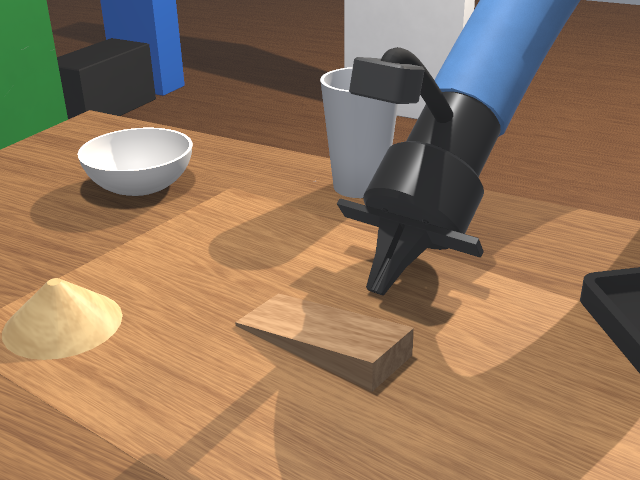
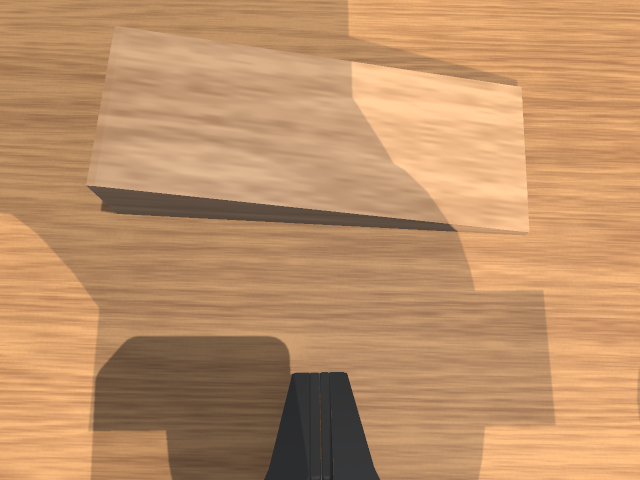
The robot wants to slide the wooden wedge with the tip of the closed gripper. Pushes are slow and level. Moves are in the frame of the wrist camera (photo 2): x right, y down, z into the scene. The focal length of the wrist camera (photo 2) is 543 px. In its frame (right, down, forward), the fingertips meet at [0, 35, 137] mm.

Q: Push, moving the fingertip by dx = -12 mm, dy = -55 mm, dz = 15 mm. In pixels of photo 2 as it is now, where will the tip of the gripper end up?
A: [277, 168]

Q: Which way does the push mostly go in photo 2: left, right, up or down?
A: up

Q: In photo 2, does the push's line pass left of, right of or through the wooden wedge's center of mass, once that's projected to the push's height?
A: Through it

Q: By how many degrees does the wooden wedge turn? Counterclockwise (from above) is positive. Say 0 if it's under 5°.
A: 0
